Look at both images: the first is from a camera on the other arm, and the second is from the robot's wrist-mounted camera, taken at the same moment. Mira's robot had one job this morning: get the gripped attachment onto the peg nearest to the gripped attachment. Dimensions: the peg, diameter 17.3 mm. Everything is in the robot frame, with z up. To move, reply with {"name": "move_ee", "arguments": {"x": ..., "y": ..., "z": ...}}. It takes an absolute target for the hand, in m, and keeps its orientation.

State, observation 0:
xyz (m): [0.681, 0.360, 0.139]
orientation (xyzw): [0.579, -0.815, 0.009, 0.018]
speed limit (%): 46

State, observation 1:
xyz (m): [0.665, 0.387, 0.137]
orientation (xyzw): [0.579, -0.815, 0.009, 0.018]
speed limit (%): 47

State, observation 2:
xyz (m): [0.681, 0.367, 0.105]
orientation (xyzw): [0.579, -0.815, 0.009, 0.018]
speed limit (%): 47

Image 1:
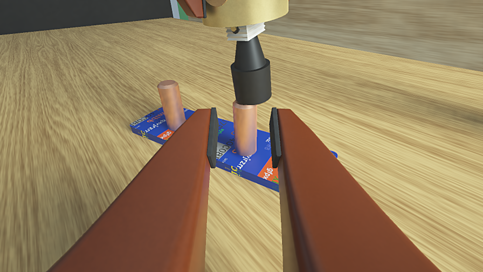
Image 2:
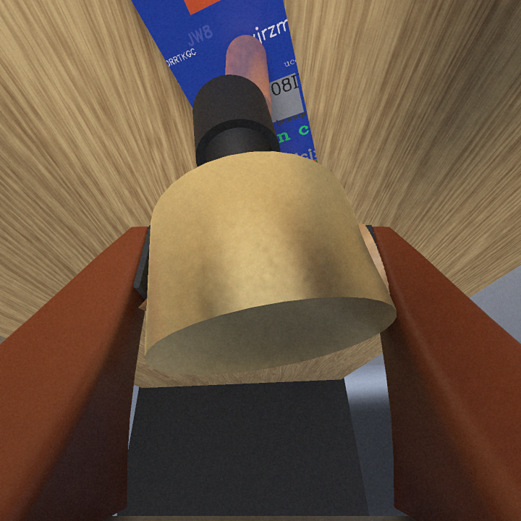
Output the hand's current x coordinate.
0.681
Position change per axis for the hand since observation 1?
[0.016, -0.020, -0.032]
